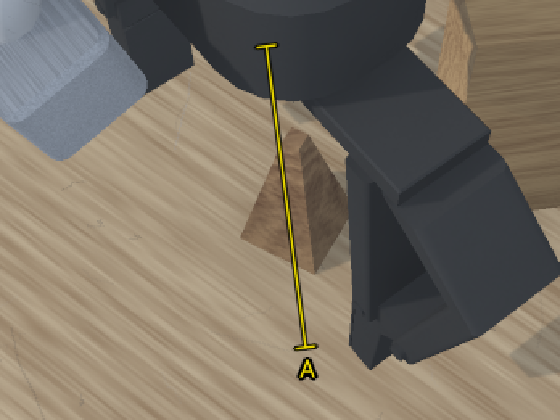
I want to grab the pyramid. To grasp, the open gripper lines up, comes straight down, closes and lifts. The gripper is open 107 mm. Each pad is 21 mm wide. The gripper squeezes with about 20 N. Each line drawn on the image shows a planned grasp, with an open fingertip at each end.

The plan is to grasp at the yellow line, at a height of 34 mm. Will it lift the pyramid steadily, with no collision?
Yes.
